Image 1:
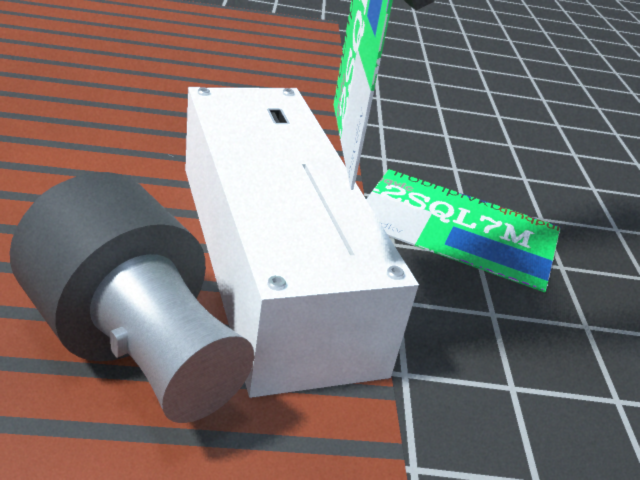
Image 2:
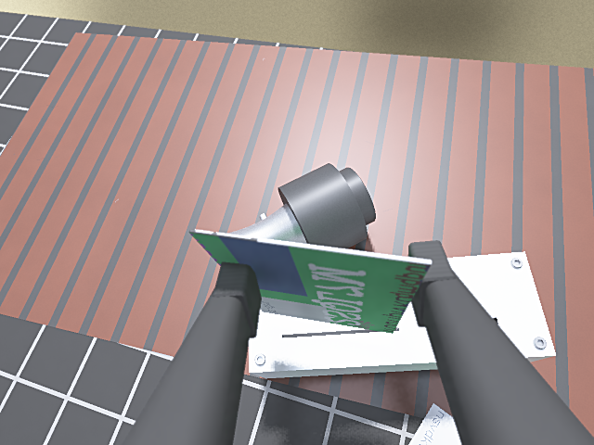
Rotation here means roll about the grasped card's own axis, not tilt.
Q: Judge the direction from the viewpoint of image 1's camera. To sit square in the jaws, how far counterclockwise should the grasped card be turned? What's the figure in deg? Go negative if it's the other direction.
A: 13

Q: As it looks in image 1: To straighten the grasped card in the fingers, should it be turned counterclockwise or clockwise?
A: Counterclockwise

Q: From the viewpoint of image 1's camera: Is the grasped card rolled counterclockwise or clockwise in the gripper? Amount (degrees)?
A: Clockwise, 13°
